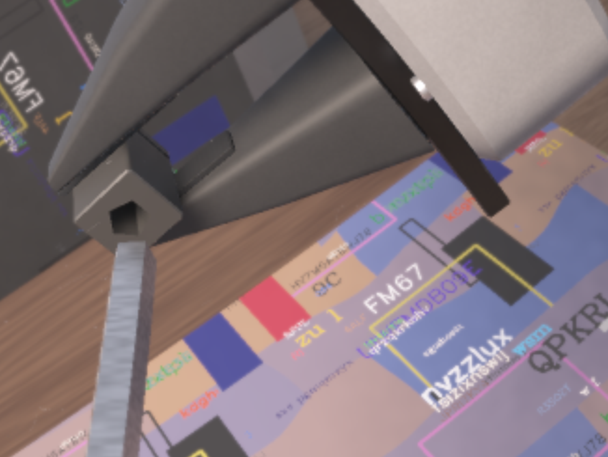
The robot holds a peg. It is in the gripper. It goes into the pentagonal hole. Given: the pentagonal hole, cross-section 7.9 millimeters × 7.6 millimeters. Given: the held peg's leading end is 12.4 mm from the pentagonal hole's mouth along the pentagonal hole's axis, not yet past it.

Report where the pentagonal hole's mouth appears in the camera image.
[129, 219]
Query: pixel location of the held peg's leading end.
[134, 256]
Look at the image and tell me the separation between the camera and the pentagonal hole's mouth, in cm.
15.7 cm
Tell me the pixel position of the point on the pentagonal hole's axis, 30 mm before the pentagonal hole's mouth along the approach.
[141, 318]
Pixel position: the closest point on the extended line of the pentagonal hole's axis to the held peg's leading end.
[133, 256]
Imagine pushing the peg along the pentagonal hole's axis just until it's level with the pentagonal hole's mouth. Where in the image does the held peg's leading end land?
[129, 219]
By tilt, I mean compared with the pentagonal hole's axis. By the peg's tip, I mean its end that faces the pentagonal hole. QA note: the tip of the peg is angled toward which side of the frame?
Right
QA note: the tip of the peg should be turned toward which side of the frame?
Left
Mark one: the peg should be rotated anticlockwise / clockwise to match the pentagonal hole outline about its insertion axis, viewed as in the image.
anticlockwise
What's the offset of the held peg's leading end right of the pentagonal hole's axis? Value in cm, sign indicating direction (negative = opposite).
0.01
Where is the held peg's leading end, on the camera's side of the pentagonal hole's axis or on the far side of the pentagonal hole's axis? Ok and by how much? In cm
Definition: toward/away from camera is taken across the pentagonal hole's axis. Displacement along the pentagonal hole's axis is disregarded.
far side, 0.01 cm
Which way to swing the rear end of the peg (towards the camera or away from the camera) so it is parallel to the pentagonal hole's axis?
towards
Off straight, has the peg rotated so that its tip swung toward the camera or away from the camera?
Toward the camera
